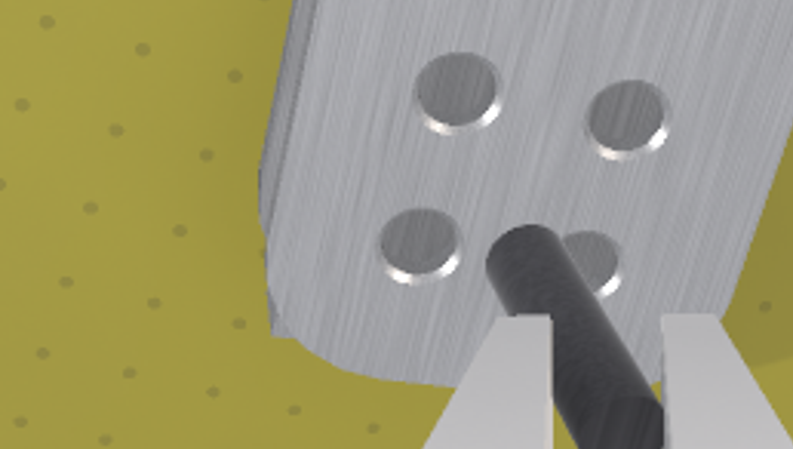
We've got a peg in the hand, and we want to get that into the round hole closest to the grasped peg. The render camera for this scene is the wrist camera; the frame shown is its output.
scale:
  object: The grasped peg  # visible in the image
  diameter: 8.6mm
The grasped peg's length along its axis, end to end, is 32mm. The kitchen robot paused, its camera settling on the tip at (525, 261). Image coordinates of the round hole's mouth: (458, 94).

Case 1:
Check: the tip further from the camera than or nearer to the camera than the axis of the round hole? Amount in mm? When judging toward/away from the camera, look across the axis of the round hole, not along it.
0.2 mm nearer
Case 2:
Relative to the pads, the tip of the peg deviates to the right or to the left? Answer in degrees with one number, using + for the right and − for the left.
-18
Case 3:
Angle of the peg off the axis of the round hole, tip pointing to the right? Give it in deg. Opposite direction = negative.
-7
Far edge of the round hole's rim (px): (468, 127)
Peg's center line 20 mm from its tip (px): (584, 364)
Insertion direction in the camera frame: [-0.20, -0.58, 0.79]
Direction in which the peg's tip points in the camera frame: [-0.31, -0.54, 0.78]
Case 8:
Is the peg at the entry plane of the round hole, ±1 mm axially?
No
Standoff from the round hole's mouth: 38.8 mm
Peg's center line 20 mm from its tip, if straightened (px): (559, 371)
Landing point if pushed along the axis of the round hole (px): (472, 88)
